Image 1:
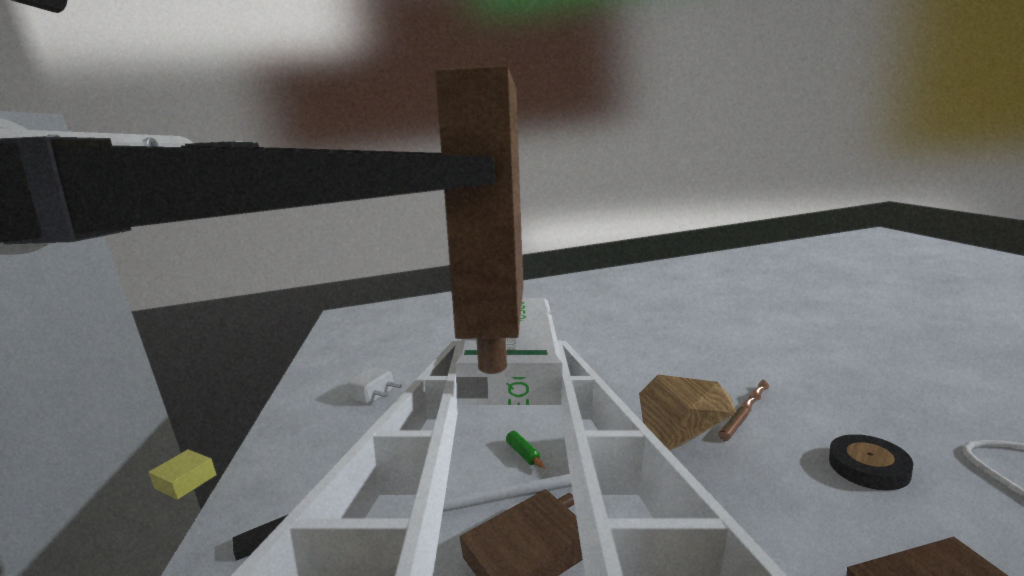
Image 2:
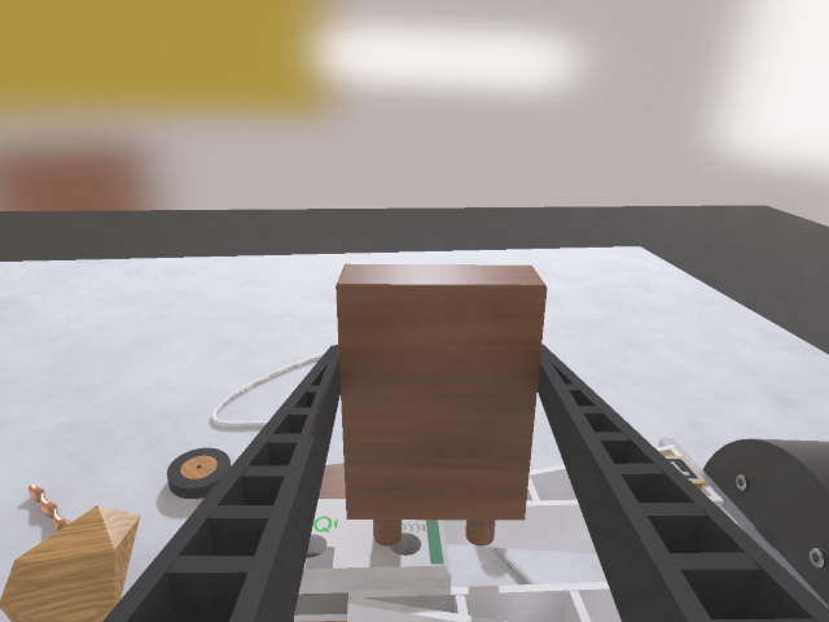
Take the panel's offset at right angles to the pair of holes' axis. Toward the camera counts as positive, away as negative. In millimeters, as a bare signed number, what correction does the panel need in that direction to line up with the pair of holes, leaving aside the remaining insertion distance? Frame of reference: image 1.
-21.5
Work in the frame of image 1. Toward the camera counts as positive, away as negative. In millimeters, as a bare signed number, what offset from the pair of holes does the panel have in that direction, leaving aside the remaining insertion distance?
21.5
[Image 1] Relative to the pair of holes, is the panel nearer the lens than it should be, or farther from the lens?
Nearer
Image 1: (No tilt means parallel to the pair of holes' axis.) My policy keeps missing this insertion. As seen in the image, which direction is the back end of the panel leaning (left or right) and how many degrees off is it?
Left, 2 degrees
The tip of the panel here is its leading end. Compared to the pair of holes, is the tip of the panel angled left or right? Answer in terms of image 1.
Right.
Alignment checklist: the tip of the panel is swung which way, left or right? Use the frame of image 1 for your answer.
right
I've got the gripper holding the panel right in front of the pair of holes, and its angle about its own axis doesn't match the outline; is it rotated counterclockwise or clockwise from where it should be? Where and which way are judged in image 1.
It's rotated 3° clockwise from where it should be.
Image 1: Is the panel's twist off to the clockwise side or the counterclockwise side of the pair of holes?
clockwise
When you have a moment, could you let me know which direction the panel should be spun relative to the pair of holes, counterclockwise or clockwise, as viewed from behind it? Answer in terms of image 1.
Counterclockwise
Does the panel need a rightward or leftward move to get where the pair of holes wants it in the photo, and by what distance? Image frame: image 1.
Leftward, 1.3 mm
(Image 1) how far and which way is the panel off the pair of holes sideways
1.3 mm right
